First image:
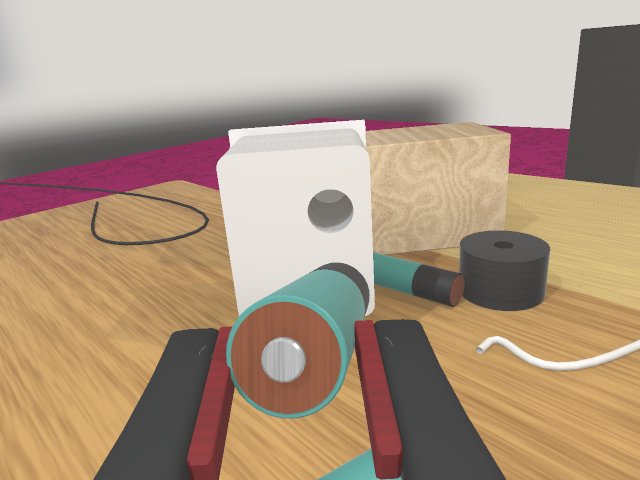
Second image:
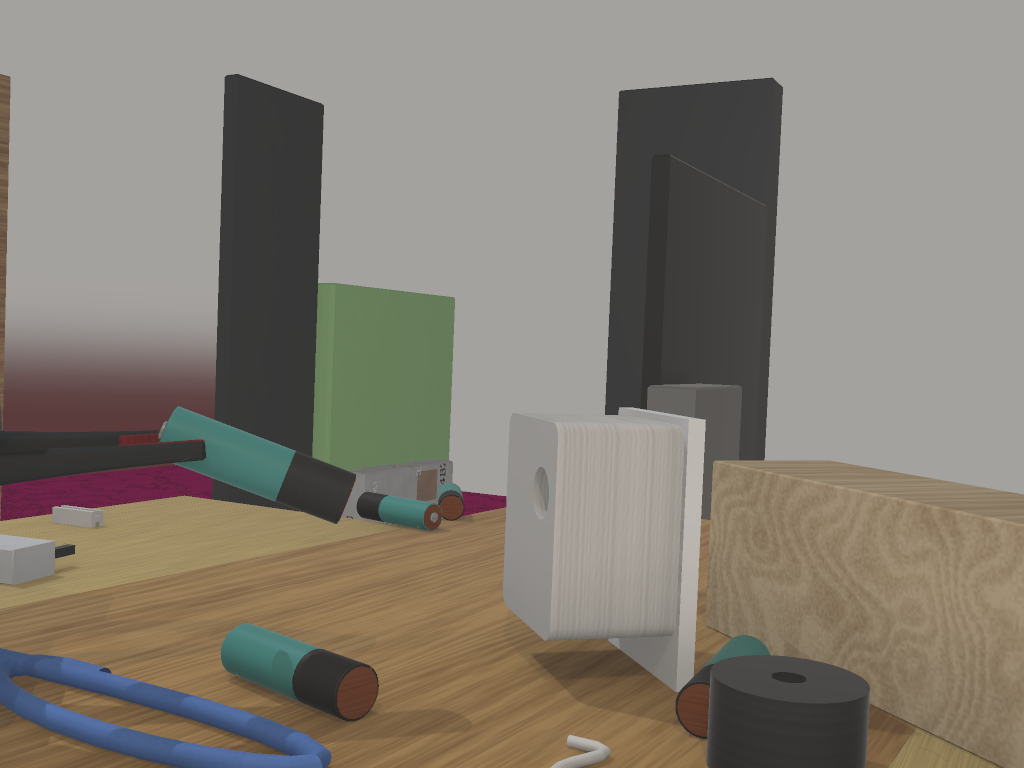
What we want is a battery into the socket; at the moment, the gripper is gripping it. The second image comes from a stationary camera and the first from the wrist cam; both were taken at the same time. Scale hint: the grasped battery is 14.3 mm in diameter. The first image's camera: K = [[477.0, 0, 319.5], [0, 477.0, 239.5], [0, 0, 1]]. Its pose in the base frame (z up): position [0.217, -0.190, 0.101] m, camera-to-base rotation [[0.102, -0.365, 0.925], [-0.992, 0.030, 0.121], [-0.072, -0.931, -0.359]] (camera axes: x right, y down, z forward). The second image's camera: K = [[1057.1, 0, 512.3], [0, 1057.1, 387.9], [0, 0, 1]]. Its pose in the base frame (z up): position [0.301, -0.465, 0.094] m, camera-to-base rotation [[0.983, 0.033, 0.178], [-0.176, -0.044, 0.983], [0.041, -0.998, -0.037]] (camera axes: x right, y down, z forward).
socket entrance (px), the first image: (330, 211)
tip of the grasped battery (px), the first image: (336, 295)
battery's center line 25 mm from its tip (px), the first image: (318, 316)
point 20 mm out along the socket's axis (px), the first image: (332, 233)
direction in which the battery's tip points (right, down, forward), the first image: [0.15, -0.03, 0.99]
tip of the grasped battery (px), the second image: (347, 499)
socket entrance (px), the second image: (540, 493)
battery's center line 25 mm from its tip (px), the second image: (258, 465)
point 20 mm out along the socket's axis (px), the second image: (471, 493)
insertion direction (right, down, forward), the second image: [0.96, 0.03, 0.28]
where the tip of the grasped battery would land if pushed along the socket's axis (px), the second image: (540, 499)
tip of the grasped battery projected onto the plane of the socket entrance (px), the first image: (331, 216)
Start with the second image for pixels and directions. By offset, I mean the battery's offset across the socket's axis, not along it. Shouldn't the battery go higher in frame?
Yes
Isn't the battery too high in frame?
No
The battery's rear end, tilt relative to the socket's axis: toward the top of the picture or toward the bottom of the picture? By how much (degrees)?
up, 20.7°
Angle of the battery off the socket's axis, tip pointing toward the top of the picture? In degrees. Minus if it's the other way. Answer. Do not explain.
-20.7
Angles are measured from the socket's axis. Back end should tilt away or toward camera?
toward
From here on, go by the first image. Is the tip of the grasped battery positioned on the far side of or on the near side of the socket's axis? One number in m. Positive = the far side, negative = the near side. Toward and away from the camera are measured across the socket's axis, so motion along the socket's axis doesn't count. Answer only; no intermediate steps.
0.002
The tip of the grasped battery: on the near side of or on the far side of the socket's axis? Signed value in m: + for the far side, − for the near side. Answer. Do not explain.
0.002
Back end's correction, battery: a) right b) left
a
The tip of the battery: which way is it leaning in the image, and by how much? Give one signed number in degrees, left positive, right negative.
-7.4°
